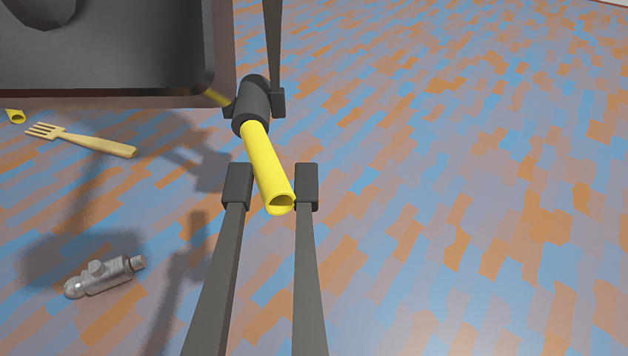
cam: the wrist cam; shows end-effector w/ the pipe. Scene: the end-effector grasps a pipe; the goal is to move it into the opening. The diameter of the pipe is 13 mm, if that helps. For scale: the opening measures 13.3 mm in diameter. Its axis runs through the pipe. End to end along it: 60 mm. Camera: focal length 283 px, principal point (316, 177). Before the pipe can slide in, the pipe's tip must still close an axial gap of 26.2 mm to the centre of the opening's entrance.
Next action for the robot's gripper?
Tilt the pipe's back end 14° left and 15° to the far side, pivoting on its leading end. Shift the pipe 1 mm left and 21 mm to the far side. Then push it straight in.

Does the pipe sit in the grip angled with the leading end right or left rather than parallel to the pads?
left
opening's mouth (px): (250, 127)
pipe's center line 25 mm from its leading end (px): (261, 155)
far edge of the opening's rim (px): (249, 135)
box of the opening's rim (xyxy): [239, 120, 260, 135]
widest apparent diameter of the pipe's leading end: 24 px
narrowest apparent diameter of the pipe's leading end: 21 px
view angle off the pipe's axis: 30°
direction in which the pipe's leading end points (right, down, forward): [-0.36, -0.60, 0.71]
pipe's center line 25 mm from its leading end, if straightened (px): (247, 164)
